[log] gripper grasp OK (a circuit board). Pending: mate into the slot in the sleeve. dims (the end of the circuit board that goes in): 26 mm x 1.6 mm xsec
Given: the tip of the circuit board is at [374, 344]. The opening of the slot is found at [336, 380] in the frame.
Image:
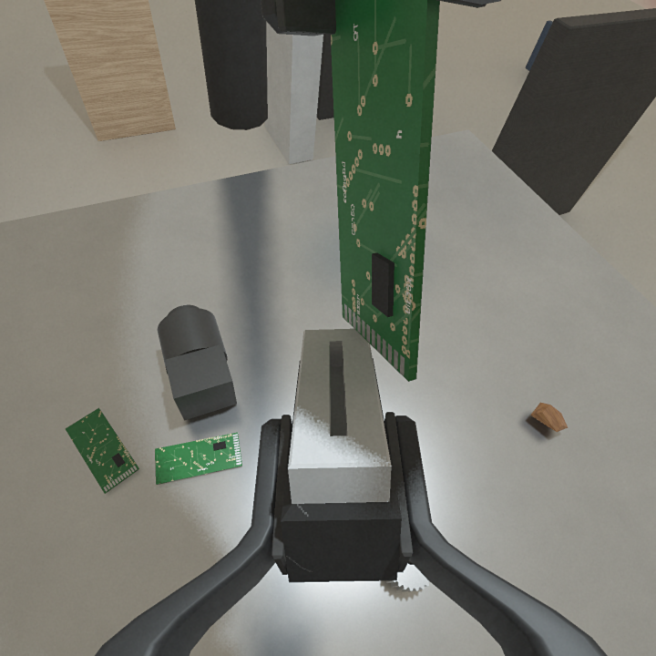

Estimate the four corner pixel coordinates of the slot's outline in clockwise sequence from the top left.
[329, 341], [342, 340], [347, 435], [329, 436]
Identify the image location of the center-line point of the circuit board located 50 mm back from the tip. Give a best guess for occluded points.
[375, 22]
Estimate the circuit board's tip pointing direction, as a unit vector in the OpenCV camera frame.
[0.05, 0.87, 0.49]
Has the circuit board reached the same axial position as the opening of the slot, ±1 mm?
Yes
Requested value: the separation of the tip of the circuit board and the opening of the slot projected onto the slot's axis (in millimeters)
0.4 mm
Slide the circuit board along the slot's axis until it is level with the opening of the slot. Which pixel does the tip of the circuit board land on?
[374, 346]
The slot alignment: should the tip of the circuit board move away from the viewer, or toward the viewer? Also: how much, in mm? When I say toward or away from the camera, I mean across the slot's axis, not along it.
Toward, 11.3 mm
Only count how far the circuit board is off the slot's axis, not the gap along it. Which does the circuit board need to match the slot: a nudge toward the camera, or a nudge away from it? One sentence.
It needs a nudge toward the camera.
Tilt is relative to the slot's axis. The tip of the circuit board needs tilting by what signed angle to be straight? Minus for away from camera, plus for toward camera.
+2°
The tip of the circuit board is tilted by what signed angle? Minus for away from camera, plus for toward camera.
-2°
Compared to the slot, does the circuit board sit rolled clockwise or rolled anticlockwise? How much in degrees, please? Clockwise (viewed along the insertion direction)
Anticlockwise, 23 degrees
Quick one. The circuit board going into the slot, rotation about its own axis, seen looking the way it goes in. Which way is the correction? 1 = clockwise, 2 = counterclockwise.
1
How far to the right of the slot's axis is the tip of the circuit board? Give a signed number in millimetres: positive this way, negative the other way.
6.7
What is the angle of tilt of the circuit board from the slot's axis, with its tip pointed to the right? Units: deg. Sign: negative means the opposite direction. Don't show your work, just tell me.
1
